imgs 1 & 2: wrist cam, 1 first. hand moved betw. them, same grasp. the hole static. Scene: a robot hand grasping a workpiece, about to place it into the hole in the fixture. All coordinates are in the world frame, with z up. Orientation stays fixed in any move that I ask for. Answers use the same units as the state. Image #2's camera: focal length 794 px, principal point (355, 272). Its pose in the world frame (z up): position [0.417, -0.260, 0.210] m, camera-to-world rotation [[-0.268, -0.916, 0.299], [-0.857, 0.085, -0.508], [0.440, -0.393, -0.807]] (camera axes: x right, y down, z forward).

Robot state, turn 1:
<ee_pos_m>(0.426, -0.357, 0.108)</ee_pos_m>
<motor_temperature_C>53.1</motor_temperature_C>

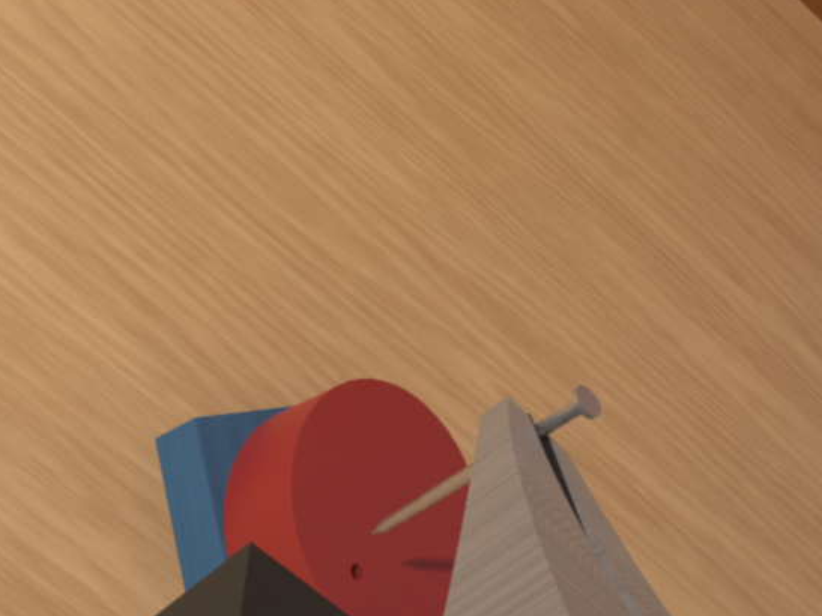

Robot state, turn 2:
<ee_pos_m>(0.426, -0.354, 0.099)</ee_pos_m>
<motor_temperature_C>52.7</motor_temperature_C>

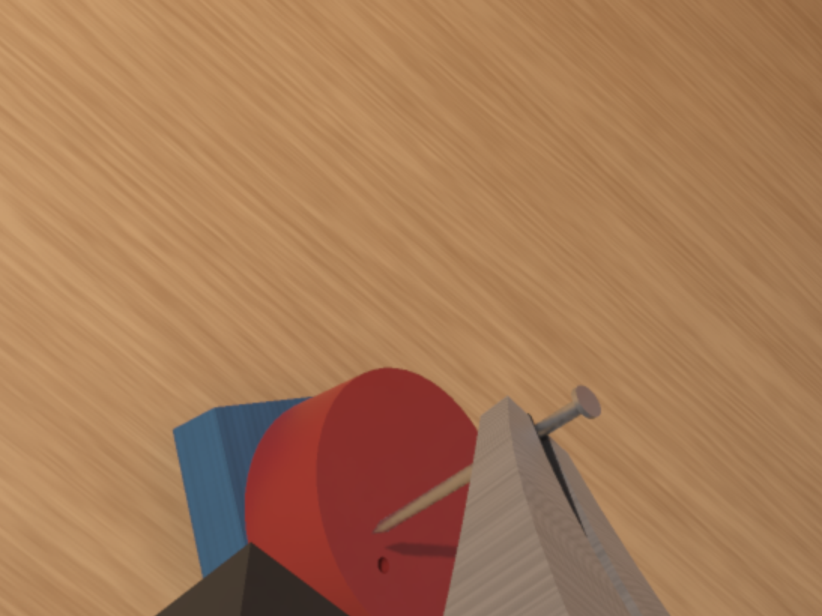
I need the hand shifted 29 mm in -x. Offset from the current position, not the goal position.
(-0.029, 0.000, 0.000)
